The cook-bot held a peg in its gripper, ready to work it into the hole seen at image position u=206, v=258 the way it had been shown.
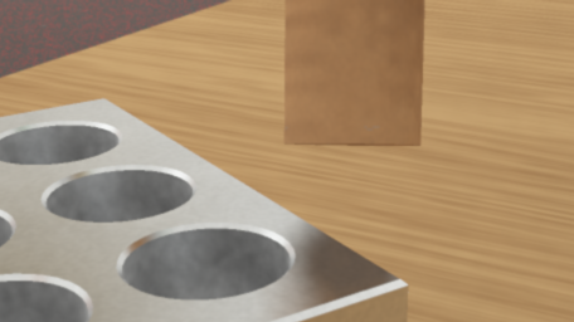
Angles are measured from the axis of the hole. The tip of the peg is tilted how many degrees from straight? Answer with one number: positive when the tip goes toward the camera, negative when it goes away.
+20°
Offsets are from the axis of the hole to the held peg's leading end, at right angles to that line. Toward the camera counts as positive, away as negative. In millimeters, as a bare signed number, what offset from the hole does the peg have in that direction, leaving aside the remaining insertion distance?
-15
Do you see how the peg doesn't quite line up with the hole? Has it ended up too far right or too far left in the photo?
It's ended up too far right.
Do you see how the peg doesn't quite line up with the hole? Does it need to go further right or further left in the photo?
It needs to go further left.
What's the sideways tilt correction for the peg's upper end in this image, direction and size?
Left, 2°
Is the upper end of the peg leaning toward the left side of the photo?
No
